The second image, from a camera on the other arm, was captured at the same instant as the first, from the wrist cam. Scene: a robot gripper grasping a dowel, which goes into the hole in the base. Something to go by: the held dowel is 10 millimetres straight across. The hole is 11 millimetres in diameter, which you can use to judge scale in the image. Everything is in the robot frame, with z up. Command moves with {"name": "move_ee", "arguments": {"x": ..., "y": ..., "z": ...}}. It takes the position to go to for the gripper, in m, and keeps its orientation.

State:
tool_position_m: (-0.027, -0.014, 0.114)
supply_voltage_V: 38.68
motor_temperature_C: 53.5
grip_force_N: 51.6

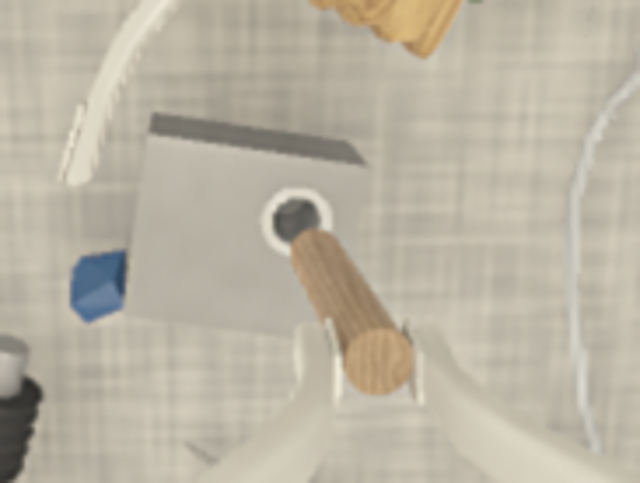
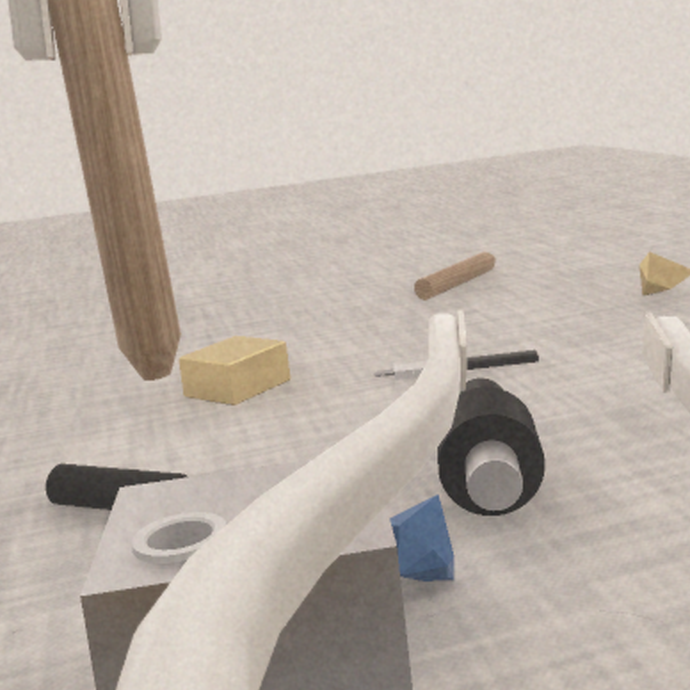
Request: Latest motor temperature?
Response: 53.5 C

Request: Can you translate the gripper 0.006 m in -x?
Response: {"name": "move_ee", "arguments": {"x": -0.033, "y": -0.014, "z": 0.114}}
